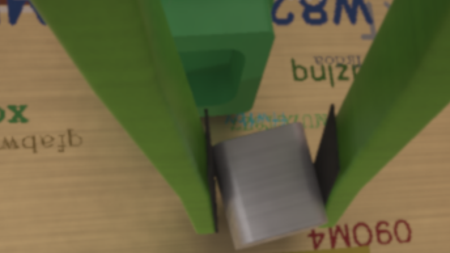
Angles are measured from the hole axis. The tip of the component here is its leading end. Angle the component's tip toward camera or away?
away
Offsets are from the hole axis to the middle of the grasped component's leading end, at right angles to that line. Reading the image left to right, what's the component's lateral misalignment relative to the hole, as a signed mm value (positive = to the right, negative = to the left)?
+12.9 mm
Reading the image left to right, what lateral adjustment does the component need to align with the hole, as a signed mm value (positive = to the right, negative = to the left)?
-12.9 mm
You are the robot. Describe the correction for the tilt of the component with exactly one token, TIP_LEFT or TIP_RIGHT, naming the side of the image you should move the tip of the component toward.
TIP_RIGHT
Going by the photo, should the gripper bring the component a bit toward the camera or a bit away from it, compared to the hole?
A bit away from the camera, 1.0 mm.
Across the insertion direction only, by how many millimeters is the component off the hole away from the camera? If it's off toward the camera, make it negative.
-1.0 mm
